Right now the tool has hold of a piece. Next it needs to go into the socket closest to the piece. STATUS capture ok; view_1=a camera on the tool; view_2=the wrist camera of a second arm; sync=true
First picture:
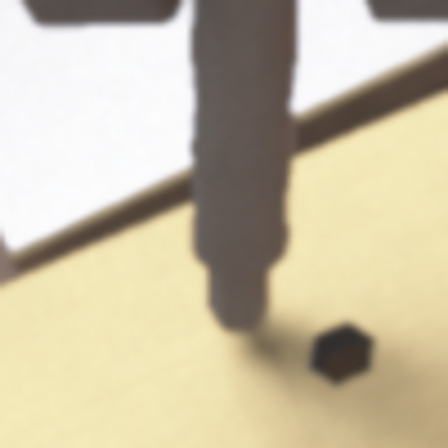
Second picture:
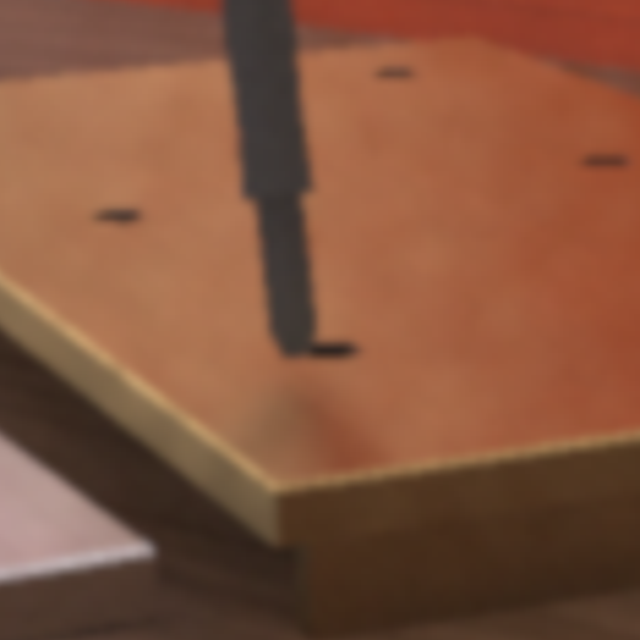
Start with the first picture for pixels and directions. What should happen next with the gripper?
Swing the piece's tail end 13 degrees left and 7 degrees down in the image, pivoting on its lower end. Turn it 21 degrees counterclockwise, as seen from its tail end. Move the piece 8.1 mm right and 1.9 mm down in the image. Then push it straight in.
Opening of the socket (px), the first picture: (341, 352)
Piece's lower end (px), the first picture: (238, 321)
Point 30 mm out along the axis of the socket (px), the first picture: (248, 203)
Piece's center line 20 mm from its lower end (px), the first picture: (241, 198)
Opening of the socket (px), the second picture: (330, 350)
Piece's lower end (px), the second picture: (296, 357)
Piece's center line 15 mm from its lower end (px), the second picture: (276, 178)
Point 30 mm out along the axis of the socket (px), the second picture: (323, 4)
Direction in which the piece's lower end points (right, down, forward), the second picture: [0.12, 0.99, -0.10]
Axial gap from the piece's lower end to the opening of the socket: 1.6 mm
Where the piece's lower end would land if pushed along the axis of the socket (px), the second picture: (297, 376)
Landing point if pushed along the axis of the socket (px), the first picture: (243, 328)
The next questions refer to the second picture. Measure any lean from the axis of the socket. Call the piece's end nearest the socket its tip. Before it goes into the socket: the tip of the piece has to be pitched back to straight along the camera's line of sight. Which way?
Away from the lens
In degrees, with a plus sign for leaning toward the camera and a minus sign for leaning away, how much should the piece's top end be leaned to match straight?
+14°
